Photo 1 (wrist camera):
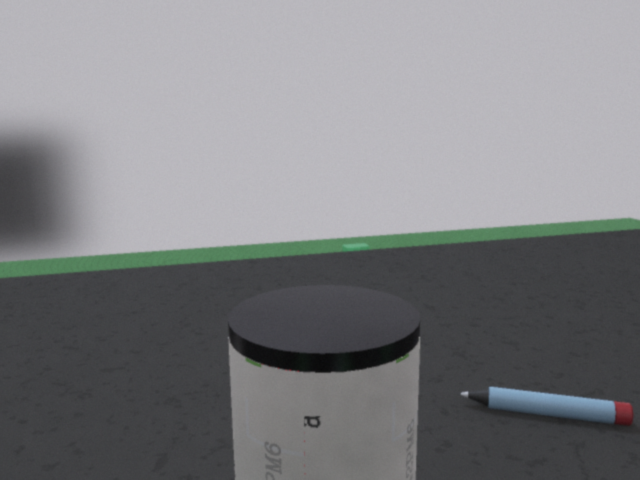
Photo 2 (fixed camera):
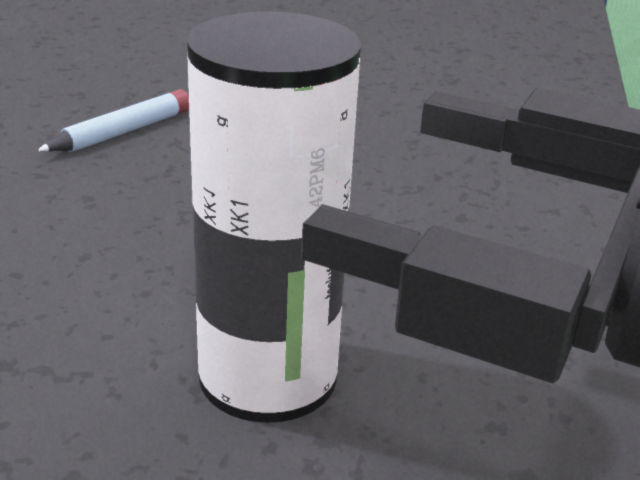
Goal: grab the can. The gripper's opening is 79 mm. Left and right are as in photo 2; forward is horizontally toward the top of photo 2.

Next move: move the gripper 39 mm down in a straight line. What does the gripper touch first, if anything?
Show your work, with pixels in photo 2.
Path of the gripper's tip: [376, 164] to [367, 267]
Height above the table: 102 mm to 64 mm
Nothing is in the way.
Answer: Nothing
